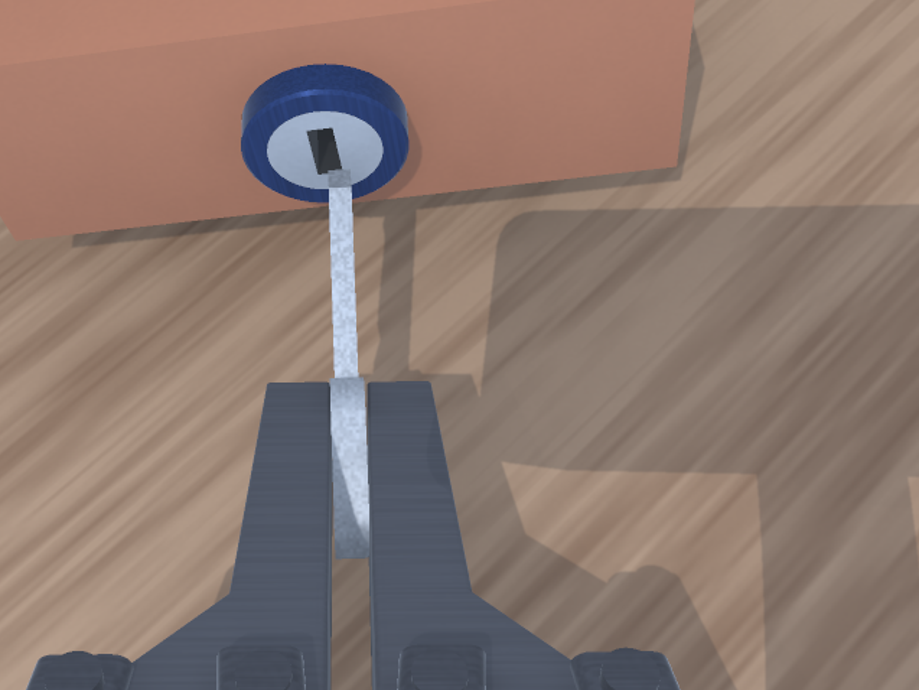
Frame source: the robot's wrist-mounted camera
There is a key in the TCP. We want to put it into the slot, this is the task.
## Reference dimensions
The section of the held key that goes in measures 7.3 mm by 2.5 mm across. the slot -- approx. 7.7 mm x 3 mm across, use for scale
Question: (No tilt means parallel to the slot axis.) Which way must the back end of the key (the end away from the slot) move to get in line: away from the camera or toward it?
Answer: Toward it
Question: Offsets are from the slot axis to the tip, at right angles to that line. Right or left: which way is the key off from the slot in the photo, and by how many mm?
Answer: Right, 1.6 mm
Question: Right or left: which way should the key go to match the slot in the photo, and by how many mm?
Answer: Left, 1.6 mm
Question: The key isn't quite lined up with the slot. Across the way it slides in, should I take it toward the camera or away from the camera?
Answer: toward
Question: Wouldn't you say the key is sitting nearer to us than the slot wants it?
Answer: No
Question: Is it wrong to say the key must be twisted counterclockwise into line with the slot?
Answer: No
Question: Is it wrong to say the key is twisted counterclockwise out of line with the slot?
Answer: Yes
